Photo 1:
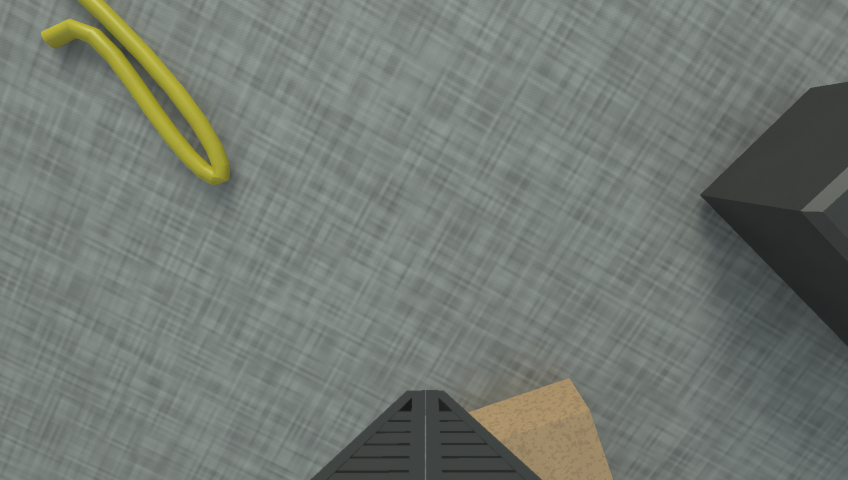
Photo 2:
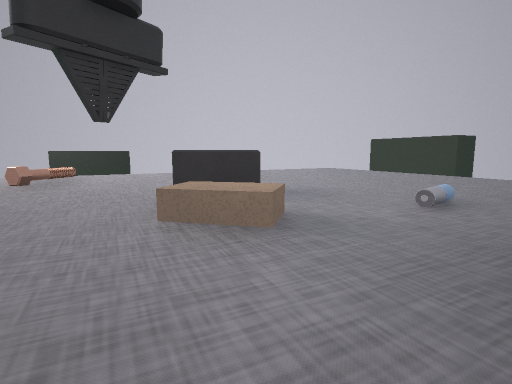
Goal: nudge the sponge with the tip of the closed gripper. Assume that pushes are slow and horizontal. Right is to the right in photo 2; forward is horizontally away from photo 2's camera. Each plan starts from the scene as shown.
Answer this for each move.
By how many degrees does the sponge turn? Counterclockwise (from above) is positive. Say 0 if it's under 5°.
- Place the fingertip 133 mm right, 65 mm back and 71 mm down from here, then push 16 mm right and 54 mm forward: 36
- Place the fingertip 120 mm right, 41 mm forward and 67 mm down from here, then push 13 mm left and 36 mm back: 0
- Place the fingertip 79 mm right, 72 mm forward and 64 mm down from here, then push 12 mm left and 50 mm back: 18
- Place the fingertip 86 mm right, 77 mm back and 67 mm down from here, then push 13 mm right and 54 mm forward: 0
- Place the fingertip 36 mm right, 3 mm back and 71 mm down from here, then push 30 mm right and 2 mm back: 0
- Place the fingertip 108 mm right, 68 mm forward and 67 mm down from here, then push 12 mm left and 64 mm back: 22
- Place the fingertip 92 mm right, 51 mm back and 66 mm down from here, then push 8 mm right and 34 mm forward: 0
